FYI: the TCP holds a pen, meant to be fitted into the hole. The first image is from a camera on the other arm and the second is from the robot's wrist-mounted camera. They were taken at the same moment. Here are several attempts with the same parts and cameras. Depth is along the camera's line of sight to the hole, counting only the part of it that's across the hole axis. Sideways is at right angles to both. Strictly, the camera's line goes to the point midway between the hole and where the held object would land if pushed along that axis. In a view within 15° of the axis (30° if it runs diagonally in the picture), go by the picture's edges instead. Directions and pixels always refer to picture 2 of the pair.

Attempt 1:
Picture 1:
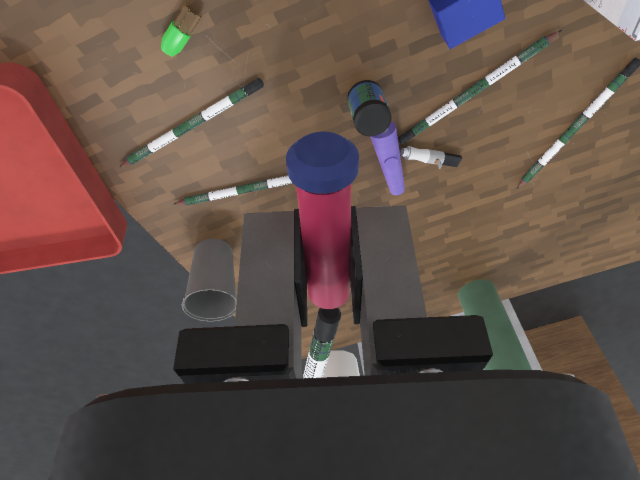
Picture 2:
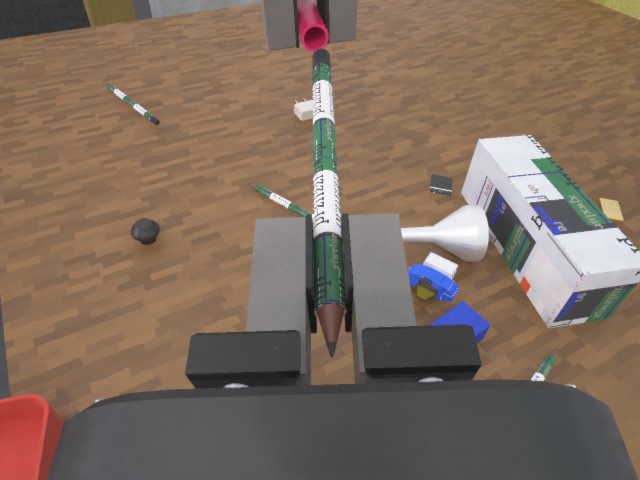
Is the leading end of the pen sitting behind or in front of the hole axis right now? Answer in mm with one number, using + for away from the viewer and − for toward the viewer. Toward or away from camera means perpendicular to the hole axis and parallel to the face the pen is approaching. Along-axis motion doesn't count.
1.3
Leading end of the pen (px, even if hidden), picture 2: [321, 56]
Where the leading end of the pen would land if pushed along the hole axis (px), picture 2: [315, 41]
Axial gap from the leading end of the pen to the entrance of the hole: 14.3 mm

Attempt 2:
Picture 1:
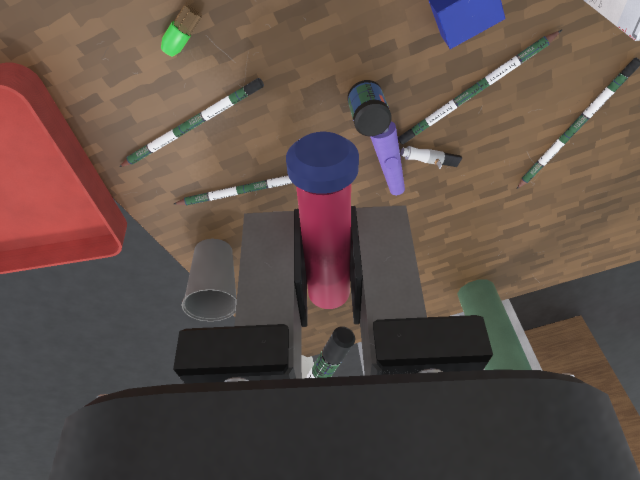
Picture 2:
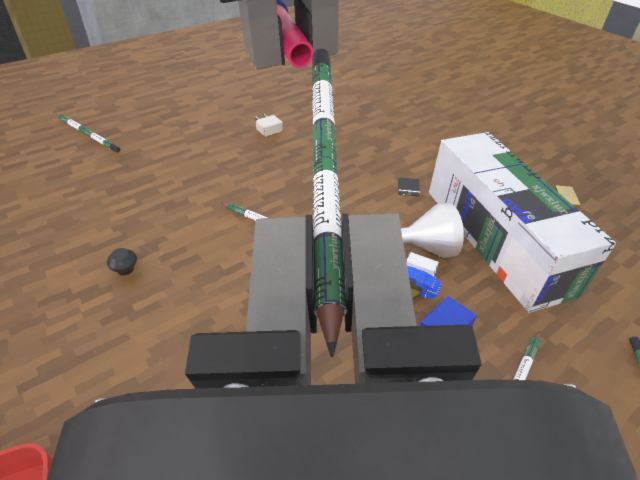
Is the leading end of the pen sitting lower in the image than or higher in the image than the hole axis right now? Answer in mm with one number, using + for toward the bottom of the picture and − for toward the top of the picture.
-6.1
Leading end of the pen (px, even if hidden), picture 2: [321, 56]
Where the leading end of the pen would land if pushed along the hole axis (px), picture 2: [309, 40]
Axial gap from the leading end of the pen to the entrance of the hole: 16.7 mm

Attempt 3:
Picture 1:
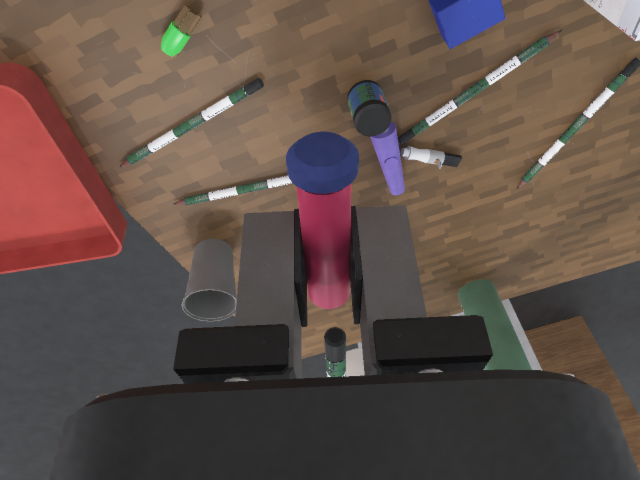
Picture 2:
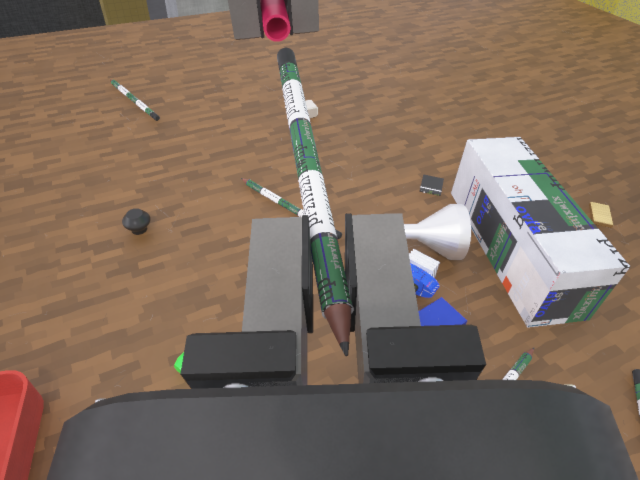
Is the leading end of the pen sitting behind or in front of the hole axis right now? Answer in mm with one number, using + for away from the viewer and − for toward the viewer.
0.0
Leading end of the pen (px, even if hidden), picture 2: [285, 55]
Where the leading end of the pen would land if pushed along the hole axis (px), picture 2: [279, 27]
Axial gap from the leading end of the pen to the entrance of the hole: 27.5 mm
